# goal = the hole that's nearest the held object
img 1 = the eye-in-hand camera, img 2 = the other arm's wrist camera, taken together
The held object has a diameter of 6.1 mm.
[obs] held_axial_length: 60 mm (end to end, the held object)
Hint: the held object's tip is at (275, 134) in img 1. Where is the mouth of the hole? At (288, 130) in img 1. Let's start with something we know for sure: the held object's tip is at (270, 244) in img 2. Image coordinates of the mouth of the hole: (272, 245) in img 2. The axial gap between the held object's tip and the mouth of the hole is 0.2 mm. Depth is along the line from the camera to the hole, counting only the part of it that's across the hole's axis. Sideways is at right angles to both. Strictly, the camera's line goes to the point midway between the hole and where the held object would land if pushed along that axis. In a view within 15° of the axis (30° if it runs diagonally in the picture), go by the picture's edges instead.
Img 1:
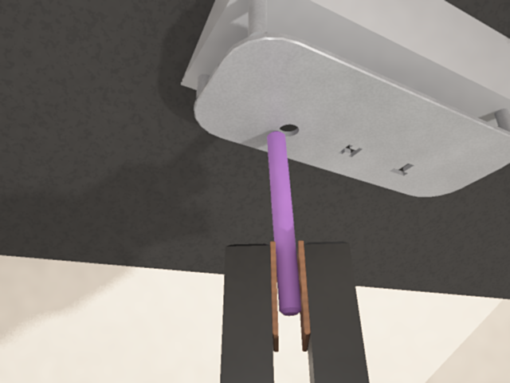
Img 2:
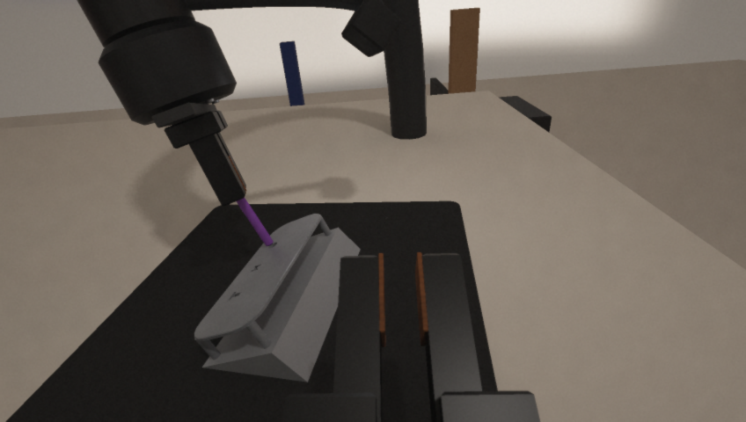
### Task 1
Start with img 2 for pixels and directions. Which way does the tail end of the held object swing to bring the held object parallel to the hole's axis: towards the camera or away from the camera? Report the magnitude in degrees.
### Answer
2° away

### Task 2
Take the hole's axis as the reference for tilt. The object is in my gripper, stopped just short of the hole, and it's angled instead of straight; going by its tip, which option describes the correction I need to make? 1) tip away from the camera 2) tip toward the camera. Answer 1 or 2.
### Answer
2

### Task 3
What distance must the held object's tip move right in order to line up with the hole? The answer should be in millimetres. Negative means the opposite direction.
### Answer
1

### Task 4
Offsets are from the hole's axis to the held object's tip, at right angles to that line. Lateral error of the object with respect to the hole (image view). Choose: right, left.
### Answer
Left

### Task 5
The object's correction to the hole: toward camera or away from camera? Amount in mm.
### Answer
Toward camera, 4 mm.

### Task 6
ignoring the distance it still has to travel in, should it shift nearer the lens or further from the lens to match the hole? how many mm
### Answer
nearer the lens, 4 mm
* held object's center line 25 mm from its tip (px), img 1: (281, 200)
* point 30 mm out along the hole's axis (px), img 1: (293, 212)
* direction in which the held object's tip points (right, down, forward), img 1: [-0.04, -0.87, 0.50]
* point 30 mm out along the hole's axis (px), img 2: (248, 210)
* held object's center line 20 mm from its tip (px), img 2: (255, 221)
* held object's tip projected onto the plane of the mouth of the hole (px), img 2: (270, 244)
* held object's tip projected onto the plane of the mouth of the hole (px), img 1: (275, 134)
